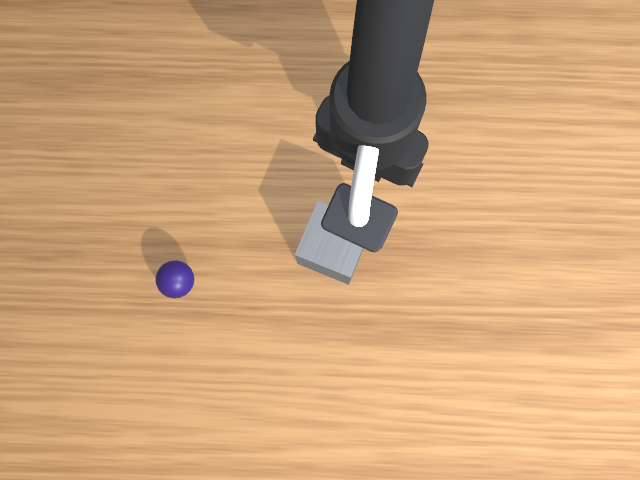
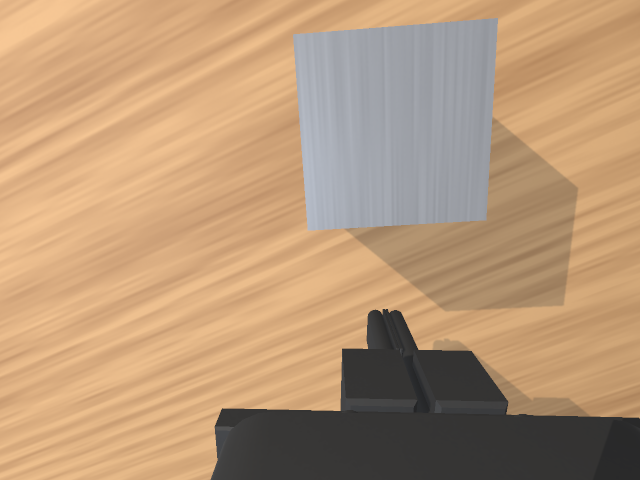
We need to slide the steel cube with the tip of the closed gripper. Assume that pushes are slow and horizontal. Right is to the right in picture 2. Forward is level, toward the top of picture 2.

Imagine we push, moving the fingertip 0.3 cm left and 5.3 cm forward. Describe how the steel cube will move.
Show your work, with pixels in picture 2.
The push goes from (383, 327) to (383, 184).
In picture 2, it goes mostly up.
The center of mass is at (380, 137).
The push's line passes through the center of mass.
Pushing up, through the center of mass, slides it with almost no turn.
Answer: It slides along with almost no turn.

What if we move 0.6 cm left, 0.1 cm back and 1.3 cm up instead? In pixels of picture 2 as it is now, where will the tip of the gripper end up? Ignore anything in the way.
(373, 348)
